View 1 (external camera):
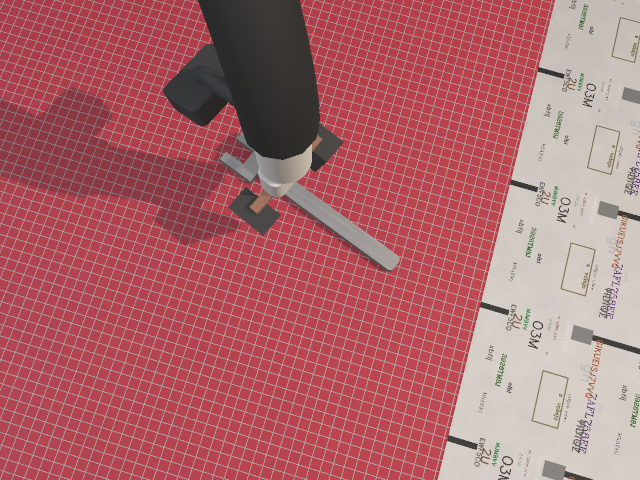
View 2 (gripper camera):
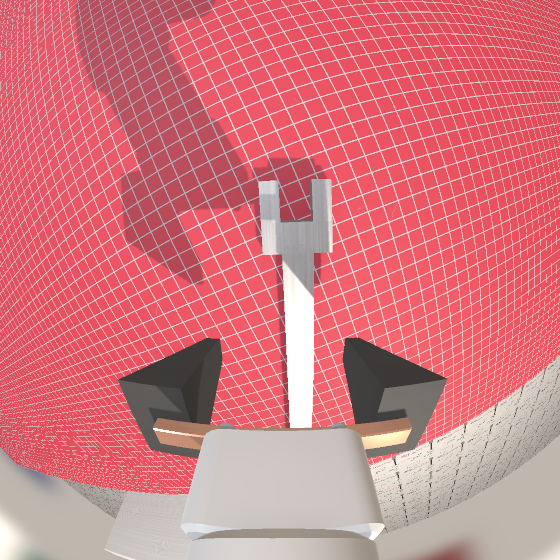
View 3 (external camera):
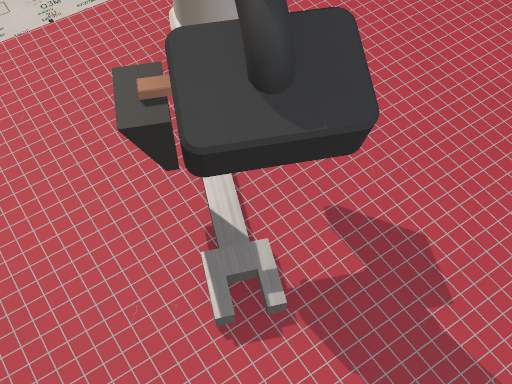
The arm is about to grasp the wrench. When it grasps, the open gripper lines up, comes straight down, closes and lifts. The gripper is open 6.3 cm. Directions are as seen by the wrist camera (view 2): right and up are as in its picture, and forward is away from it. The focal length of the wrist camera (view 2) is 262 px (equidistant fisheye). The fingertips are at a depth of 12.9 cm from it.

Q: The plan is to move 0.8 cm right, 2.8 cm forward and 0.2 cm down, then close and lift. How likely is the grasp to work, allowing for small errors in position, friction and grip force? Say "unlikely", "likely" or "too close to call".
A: too close to call

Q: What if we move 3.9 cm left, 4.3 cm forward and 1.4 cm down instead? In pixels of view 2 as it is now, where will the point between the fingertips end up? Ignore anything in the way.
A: (225, 353)

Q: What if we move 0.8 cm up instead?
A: (282, 335)

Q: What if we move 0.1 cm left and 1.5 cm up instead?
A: (279, 320)

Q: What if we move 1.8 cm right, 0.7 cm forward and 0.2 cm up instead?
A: (315, 342)

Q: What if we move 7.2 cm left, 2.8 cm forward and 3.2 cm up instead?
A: (169, 286)

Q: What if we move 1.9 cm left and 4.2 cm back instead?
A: (230, 380)

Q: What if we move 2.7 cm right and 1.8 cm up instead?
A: (336, 315)
